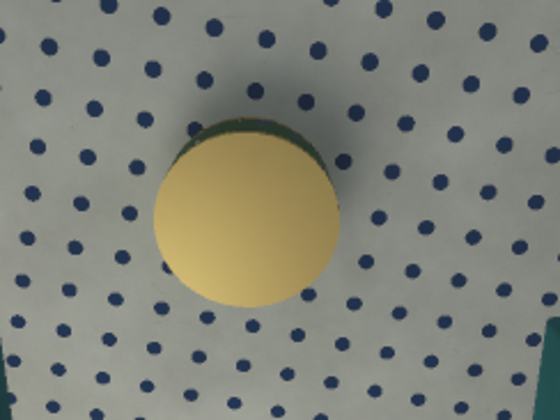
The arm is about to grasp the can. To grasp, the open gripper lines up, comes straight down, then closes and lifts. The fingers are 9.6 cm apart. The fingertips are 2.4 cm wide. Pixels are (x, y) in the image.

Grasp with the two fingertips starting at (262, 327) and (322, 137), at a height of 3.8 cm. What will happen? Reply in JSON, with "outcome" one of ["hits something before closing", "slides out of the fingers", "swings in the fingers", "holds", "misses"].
{"outcome": "misses"}
